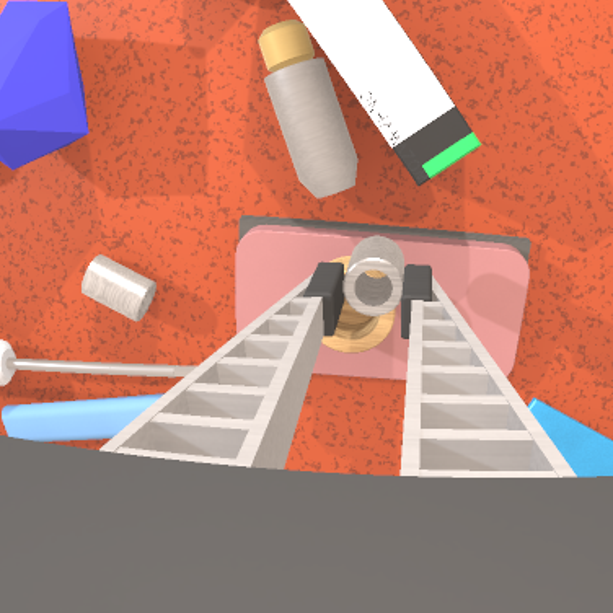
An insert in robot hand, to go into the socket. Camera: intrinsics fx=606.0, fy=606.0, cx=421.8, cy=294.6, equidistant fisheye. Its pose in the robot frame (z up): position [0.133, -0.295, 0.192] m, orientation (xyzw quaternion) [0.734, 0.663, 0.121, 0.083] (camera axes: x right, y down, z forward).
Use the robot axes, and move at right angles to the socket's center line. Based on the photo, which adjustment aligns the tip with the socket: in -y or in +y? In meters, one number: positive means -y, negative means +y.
0.010
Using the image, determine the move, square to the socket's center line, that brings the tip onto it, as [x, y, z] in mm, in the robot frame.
[16.4, -9.8, -1.5]
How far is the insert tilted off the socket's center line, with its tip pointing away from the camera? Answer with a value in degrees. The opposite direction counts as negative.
1
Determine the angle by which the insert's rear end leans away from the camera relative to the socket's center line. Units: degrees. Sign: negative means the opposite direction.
-1
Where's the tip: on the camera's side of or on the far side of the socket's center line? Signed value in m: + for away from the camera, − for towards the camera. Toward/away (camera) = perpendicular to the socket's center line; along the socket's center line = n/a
-0.018
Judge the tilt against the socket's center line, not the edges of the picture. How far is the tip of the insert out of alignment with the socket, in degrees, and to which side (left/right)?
2 degrees, right
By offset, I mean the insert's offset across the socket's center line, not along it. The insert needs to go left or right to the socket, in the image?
Left
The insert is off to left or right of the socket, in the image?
Right
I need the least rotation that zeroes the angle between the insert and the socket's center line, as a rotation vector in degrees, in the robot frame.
[-2, 2, 0]
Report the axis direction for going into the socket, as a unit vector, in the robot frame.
[-0.08, 0.02, -1.00]
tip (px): (377, 261)
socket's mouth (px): (350, 313)
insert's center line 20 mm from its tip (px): (373, 285)
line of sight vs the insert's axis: 17°
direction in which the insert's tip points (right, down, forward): [-0.03, -0.33, 0.94]
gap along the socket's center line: 0.005 m
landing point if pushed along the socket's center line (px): (377, 255)
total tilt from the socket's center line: 2°
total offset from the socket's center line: 0.019 m
